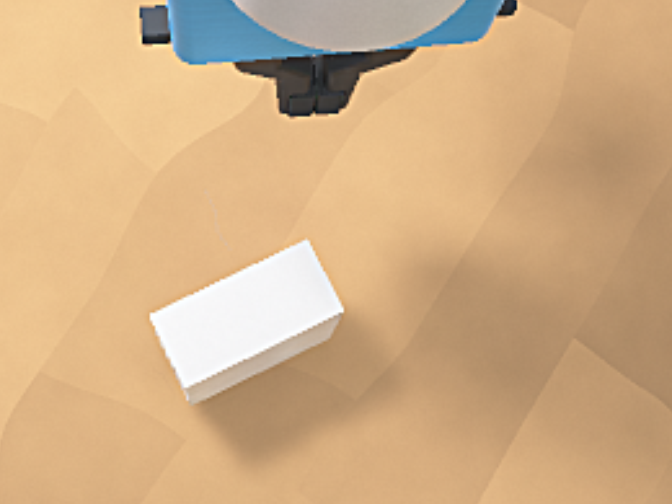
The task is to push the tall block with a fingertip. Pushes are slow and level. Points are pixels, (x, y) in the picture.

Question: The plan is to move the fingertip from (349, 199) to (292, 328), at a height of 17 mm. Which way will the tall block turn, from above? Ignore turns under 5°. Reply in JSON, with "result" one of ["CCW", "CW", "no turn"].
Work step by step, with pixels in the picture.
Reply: In the picture, it goes mostly down.
The center of mass is at (245, 327). Projected to the push's height, it's at (245, 333).
The push's line passes right of the center of mass.
Pushing down, right of the center of mass, turns it clockwise.
Answer: {"result": "CW"}
